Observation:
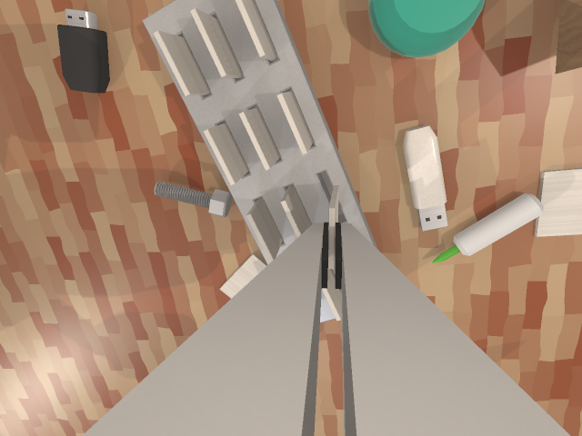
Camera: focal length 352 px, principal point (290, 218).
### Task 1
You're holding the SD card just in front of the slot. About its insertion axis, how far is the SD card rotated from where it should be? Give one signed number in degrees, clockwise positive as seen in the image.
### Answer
+23°
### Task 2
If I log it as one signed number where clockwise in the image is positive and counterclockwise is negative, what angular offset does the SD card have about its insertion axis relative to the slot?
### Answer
23°
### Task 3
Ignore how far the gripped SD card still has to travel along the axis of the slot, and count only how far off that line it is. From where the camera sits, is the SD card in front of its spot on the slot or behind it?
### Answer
behind
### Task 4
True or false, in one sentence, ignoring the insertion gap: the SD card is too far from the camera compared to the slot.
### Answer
True, it is too far from the camera.
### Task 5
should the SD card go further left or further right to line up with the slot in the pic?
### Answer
further left
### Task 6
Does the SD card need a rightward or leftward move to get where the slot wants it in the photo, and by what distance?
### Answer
Leftward, 2.2 mm
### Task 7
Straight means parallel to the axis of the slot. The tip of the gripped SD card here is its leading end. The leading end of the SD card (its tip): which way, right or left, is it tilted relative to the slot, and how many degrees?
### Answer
Right, 2°
